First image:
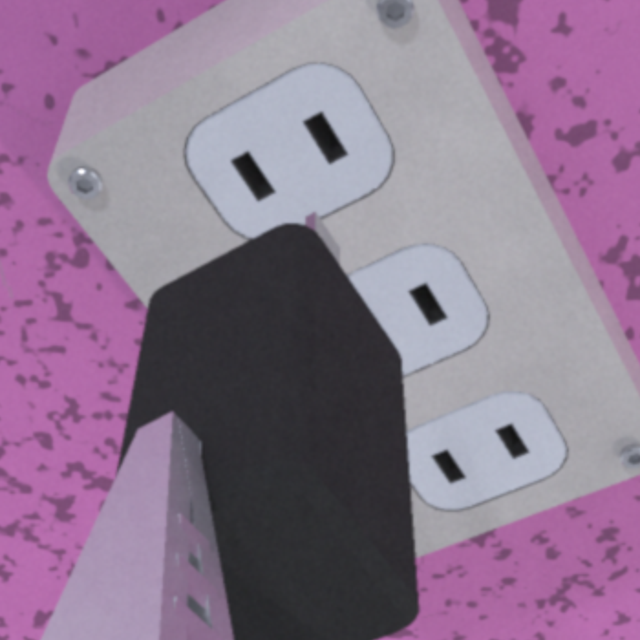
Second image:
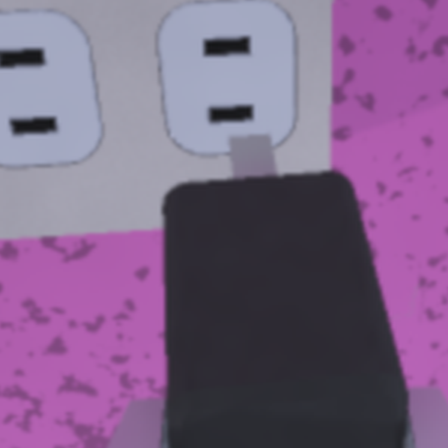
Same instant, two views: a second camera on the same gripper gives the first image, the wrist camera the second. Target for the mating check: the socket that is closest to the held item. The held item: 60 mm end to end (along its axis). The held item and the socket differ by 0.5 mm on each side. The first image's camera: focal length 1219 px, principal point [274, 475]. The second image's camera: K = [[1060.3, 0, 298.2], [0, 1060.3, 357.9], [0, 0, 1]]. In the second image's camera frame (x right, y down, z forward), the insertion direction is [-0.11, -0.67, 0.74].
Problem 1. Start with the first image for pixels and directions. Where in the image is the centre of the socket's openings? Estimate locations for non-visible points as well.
[289, 157]
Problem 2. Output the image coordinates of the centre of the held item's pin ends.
[281, 252]
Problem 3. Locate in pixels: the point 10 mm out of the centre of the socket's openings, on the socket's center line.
[287, 191]
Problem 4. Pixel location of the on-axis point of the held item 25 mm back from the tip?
[275, 367]
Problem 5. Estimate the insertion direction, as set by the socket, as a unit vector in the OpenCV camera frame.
[0.03, -0.68, 0.73]
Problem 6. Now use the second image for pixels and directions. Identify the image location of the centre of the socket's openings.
[229, 81]
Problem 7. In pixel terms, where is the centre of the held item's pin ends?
[251, 174]
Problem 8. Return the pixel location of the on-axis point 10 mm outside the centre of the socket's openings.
[232, 109]
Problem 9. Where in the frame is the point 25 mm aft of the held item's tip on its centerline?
[265, 273]
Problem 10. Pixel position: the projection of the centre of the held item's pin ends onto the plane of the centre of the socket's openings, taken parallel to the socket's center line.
[239, 84]
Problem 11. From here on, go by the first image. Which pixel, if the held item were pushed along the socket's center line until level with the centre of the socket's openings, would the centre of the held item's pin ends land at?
[287, 146]
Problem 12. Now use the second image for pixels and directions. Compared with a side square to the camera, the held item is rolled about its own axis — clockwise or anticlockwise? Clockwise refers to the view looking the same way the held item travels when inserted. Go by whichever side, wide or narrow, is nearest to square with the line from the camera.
Clockwise
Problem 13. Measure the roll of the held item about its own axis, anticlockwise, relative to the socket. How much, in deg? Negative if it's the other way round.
1
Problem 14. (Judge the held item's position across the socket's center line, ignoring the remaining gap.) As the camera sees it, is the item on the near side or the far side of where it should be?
the far side
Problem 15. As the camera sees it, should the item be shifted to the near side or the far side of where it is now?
the near side
